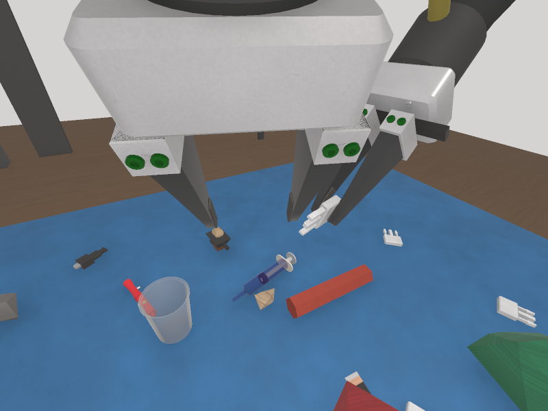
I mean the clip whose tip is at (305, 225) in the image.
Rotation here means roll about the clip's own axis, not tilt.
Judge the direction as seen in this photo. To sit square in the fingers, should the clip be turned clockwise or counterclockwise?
Counterclockwise
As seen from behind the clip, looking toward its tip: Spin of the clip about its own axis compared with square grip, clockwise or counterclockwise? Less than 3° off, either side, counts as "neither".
Counterclockwise
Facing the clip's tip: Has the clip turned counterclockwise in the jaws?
No
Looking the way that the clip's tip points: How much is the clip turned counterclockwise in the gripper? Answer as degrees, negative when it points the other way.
18
